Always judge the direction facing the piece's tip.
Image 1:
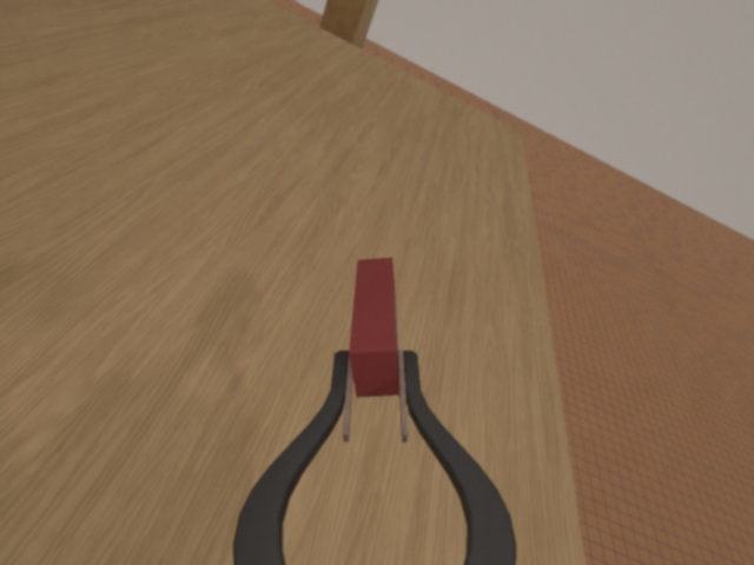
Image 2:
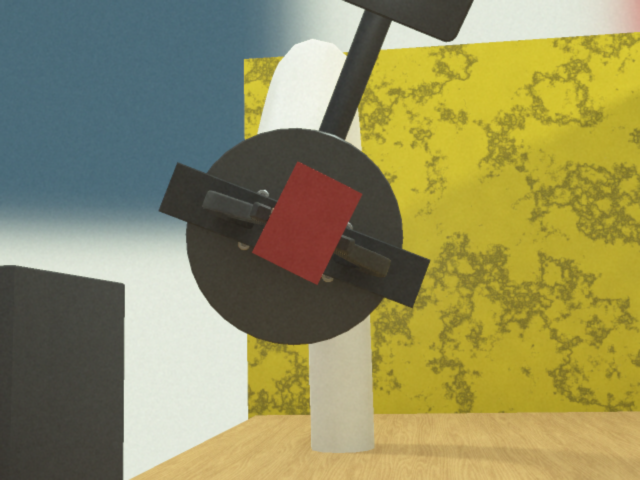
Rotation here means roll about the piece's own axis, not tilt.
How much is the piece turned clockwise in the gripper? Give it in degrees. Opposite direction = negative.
5
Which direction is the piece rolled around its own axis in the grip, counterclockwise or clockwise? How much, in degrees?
5 degrees clockwise
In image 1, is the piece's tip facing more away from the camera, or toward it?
away
